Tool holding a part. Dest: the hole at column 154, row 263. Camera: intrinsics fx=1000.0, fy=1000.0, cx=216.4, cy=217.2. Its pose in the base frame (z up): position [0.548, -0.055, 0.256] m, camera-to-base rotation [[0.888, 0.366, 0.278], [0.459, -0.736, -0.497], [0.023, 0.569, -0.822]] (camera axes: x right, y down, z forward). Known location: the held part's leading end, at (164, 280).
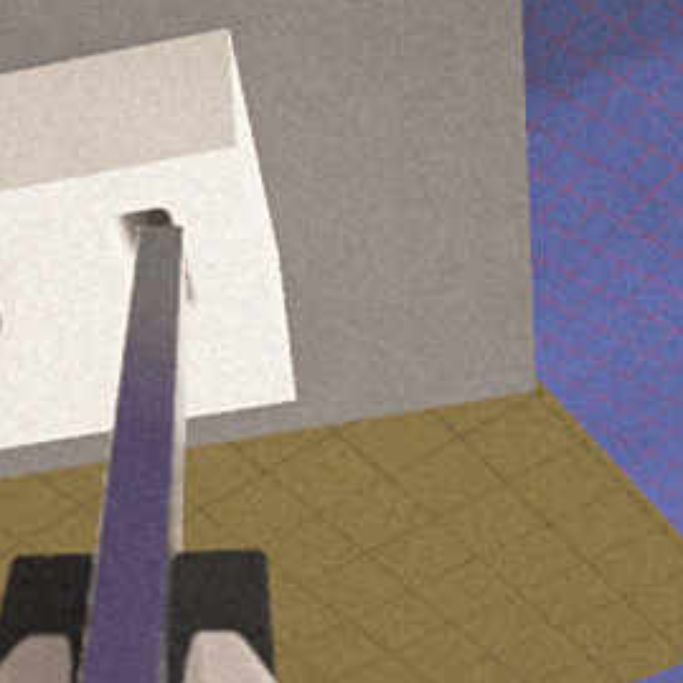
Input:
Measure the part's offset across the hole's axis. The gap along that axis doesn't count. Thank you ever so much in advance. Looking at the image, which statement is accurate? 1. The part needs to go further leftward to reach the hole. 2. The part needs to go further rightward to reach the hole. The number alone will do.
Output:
1
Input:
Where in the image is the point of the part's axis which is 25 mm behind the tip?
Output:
(156, 377)
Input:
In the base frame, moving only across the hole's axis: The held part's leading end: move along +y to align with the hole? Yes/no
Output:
No
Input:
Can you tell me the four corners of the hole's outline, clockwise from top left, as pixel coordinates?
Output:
(111, 219), (167, 208), (194, 305), (142, 314)
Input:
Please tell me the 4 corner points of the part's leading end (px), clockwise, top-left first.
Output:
(138, 225), (183, 223), (188, 332), (145, 333)
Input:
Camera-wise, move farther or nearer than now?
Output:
Farther
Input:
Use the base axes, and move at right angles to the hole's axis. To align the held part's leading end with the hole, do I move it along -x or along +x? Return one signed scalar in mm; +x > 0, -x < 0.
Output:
4.7
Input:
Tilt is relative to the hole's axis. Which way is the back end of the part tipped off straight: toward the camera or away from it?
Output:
The back end is tipped toward the camera.
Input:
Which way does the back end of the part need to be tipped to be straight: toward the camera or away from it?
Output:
The back end needs to be tipped away from the camera.
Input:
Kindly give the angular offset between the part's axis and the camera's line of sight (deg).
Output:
30
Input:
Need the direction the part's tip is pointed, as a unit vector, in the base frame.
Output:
[0.08, -0.12, -0.99]
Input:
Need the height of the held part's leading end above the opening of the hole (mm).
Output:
24.5
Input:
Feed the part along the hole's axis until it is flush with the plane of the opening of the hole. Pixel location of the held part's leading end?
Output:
(167, 191)
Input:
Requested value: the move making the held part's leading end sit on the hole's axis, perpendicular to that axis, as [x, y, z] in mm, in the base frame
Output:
[4.7, -15.0, 0.0]
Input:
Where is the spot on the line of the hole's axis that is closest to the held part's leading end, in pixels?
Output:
(150, 356)
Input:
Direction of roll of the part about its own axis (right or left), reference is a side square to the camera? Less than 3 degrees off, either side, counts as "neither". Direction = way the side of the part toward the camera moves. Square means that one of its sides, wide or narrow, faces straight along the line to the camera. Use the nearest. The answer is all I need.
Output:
Left
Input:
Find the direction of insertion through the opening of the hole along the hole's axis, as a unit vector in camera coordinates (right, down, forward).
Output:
[-0.02, -0.57, 0.82]
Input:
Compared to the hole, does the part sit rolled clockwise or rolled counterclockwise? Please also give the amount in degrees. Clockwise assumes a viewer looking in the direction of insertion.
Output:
11 degrees clockwise
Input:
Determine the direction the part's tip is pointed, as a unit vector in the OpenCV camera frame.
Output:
[-0.01, -0.45, 0.89]
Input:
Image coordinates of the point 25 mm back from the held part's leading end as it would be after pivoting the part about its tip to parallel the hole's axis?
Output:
(160, 398)
